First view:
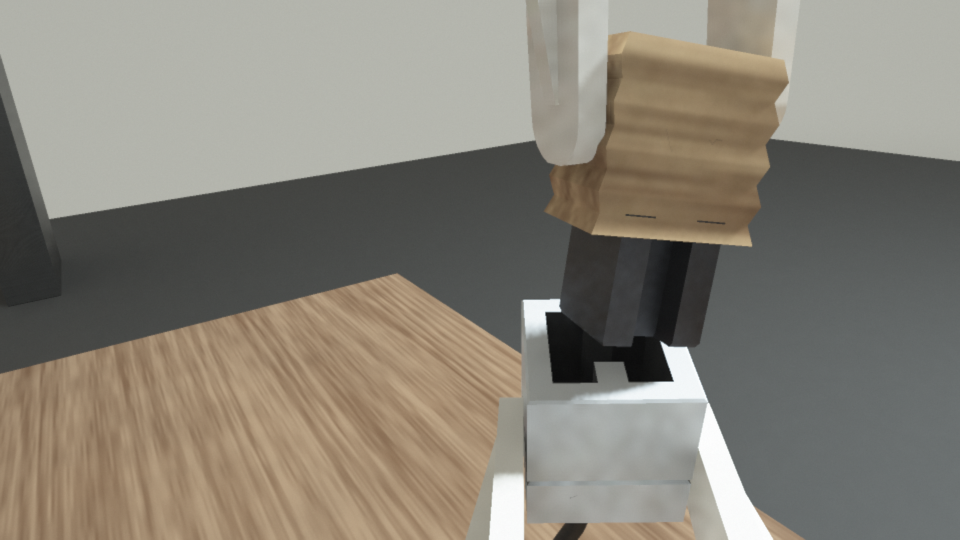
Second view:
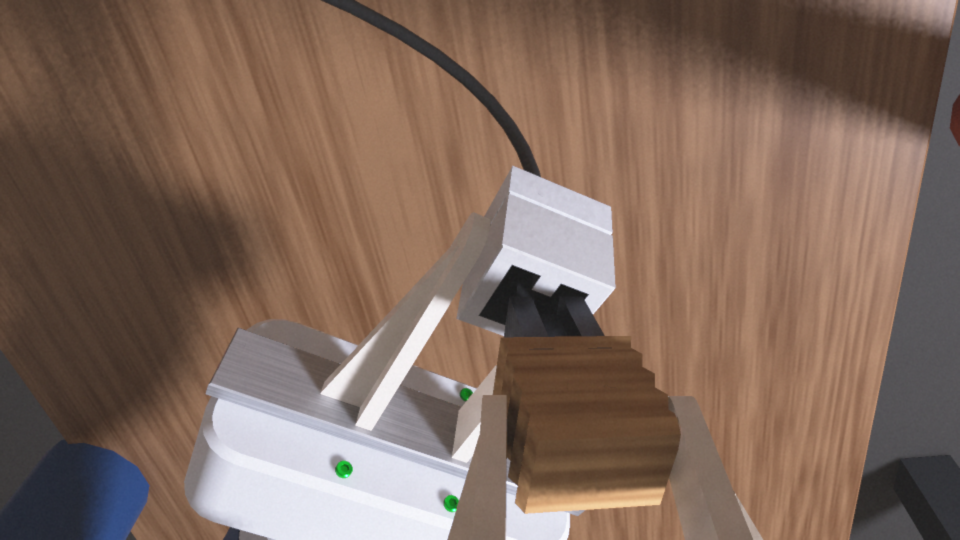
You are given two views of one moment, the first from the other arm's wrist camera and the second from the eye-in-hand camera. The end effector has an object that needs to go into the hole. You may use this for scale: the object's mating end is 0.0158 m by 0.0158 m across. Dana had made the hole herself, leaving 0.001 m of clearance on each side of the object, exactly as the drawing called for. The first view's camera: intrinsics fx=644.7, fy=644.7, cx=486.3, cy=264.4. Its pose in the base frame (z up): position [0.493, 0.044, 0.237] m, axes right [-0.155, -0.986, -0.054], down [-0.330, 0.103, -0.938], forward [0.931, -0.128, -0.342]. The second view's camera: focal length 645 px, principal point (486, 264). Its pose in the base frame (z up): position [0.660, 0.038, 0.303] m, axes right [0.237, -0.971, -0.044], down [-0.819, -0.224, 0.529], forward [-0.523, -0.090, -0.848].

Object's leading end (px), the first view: (624, 328)
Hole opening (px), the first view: (604, 344)
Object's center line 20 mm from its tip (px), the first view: (648, 201)
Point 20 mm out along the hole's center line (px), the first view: (613, 235)
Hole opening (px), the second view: (532, 305)
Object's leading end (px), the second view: (540, 326)
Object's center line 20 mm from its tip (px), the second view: (565, 386)
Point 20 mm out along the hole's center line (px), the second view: (526, 380)
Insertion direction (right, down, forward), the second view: [0.10, -0.69, 0.72]
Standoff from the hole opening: 3.9 mm
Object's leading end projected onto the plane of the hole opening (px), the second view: (541, 312)
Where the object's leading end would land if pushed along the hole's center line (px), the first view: (622, 348)
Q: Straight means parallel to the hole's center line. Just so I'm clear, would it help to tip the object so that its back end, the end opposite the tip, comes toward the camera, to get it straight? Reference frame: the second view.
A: No
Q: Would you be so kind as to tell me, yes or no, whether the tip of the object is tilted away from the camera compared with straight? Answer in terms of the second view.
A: Yes
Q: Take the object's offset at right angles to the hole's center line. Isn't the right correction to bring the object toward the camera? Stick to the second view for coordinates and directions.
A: Yes
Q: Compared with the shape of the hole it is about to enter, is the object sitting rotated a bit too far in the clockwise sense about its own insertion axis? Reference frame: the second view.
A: No
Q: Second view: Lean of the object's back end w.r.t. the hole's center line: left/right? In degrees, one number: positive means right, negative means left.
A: 16
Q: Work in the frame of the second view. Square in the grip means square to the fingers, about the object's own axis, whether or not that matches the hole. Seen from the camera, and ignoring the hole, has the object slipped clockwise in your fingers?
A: Yes
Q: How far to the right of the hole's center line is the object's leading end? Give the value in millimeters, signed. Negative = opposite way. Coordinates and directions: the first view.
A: 2.9
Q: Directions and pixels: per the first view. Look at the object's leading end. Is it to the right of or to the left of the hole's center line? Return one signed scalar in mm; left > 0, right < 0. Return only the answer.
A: -2.9
